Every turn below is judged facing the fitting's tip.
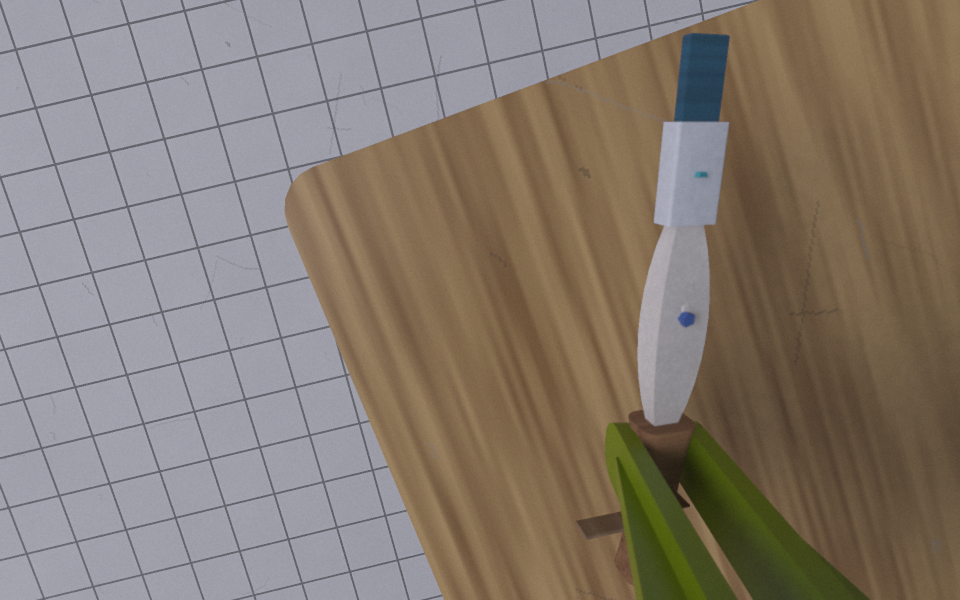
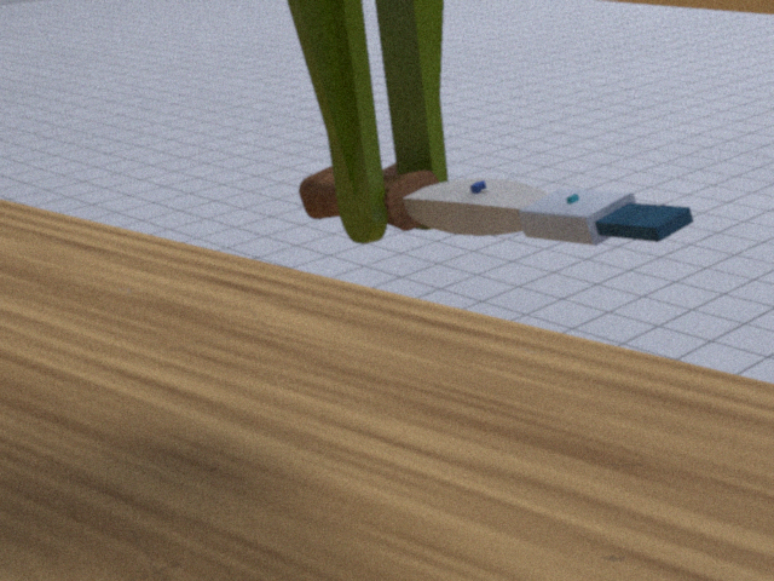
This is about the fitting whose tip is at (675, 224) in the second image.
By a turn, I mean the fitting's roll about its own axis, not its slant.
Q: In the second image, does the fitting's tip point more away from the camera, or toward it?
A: toward
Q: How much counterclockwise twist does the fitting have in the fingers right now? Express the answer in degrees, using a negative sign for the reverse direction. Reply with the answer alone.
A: 13
